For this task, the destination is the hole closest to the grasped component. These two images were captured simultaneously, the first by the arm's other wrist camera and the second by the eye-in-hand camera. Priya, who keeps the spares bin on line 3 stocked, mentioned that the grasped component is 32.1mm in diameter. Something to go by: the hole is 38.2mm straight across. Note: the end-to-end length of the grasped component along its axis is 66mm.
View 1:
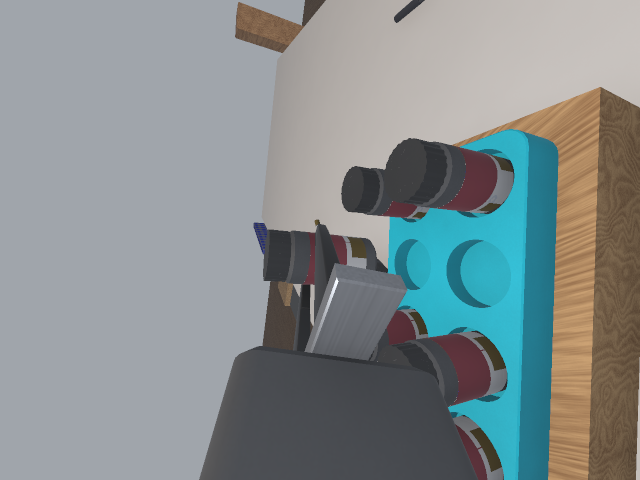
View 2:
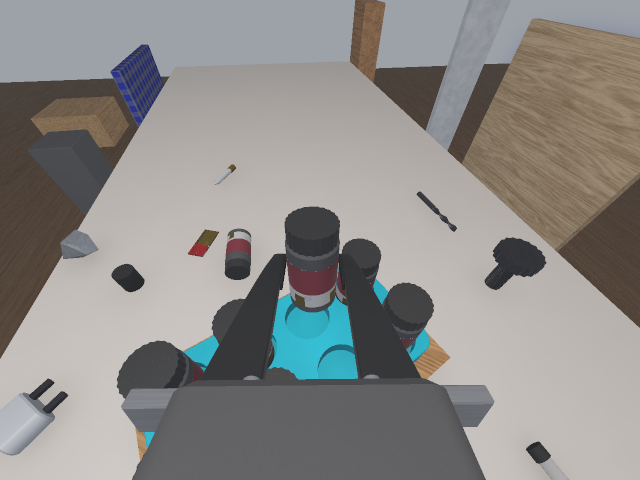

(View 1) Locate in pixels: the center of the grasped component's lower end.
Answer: (366, 262)
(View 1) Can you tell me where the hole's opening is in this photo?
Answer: (411, 264)
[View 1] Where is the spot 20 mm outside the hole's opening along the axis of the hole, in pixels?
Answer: (389, 264)
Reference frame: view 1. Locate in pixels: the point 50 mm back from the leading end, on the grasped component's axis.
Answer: (292, 256)
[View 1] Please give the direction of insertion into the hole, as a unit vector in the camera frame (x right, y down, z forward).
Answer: [0.92, 0.04, 0.38]
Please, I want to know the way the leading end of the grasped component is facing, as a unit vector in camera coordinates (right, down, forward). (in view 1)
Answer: [0.95, 0.09, 0.28]
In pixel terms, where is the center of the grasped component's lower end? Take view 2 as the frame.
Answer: (312, 294)
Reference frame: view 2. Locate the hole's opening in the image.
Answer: (307, 316)
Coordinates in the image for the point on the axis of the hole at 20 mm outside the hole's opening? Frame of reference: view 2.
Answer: (307, 305)
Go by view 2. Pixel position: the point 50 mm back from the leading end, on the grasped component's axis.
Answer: (312, 242)
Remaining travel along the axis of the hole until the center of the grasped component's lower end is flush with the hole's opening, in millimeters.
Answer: 43.2 mm
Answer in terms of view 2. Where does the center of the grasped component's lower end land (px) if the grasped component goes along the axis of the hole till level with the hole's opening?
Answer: (312, 321)
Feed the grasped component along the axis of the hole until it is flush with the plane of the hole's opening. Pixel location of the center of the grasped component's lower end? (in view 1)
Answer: (416, 262)
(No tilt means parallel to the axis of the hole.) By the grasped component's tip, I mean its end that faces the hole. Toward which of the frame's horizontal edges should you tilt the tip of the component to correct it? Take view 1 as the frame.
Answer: Toward the top edge
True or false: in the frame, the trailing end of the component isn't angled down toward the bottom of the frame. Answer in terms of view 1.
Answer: True
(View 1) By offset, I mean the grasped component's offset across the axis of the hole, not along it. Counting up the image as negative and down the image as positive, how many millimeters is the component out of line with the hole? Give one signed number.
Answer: -1.3 mm
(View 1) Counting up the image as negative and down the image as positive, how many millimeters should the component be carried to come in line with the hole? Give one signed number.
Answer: +1.3 mm
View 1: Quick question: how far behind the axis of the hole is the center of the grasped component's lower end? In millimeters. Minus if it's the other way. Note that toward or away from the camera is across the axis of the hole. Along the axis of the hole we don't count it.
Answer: -6.0
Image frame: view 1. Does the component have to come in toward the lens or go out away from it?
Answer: out
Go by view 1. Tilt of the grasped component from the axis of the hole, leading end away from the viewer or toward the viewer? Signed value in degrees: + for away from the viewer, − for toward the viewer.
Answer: -5
